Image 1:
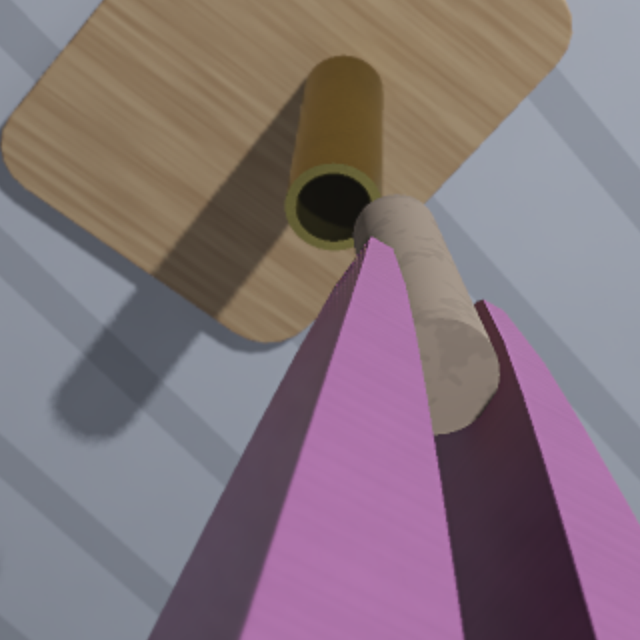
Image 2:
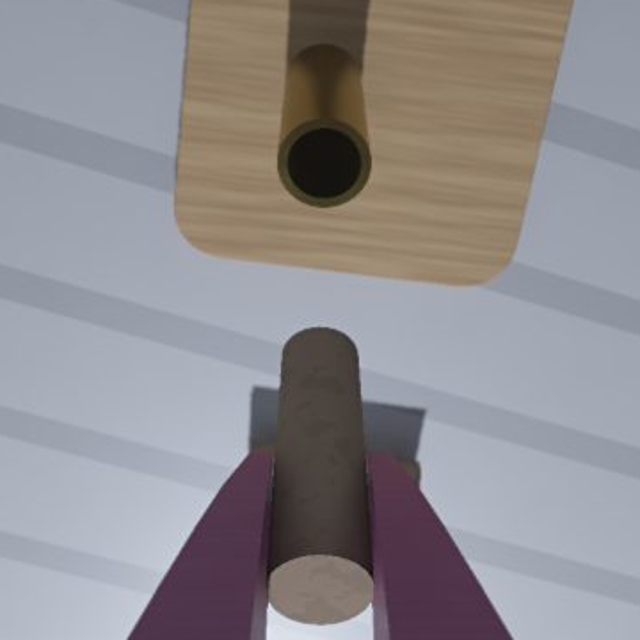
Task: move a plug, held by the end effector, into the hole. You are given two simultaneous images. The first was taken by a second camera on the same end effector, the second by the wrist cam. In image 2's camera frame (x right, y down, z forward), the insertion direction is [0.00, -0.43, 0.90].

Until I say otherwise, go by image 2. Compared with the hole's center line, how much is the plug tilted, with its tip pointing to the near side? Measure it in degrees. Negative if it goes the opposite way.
10.2

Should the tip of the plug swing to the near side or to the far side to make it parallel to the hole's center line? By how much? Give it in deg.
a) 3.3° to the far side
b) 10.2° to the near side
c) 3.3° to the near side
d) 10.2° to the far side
d

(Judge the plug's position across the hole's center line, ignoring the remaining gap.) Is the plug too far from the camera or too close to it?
Too far from the camera, by 18.2 mm.

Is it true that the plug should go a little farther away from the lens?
No

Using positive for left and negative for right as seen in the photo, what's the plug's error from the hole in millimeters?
+0.8 mm

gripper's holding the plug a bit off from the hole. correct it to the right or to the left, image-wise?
to the right
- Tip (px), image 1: [395, 234]
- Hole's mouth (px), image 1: [333, 207]
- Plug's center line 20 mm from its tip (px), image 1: [411, 289]
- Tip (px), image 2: [320, 356]
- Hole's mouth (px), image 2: [324, 163]
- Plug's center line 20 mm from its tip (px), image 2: [320, 448]
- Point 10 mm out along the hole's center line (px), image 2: [324, 184]
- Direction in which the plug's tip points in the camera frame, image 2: [0.00, -0.58, 0.81]
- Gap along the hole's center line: 3.73 cm
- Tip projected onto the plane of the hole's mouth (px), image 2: [320, 256]
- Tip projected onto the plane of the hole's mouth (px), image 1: [393, 128]
